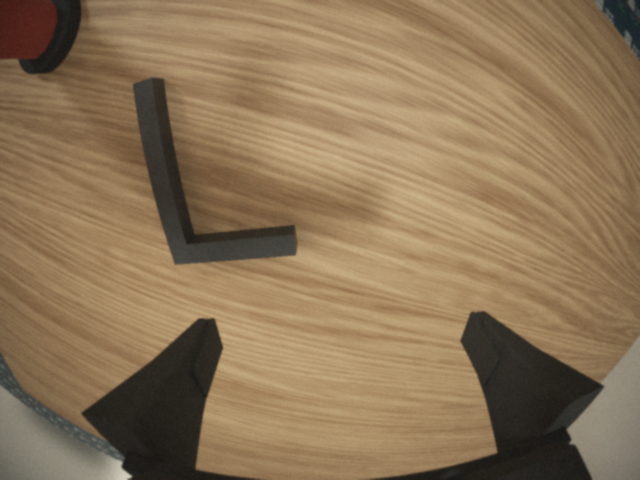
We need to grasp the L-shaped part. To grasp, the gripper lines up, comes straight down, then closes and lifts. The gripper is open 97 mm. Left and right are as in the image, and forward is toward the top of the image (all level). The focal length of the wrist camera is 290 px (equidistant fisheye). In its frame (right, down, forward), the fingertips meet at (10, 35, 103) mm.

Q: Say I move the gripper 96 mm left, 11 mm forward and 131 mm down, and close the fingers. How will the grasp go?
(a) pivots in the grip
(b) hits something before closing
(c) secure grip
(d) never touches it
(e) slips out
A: c

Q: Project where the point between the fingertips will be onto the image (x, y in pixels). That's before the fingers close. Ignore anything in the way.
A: (210, 201)

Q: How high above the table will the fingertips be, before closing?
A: 8 mm

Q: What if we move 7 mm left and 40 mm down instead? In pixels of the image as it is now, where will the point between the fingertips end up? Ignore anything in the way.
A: (325, 277)

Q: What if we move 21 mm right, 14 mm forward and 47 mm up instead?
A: (450, 418)

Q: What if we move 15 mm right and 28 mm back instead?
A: (375, 378)

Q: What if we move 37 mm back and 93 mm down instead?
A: (333, 281)

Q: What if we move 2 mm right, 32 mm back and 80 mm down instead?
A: (336, 285)

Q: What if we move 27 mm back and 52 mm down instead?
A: (336, 305)

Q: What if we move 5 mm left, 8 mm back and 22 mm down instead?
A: (330, 314)

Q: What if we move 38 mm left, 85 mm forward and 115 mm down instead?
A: (274, 98)
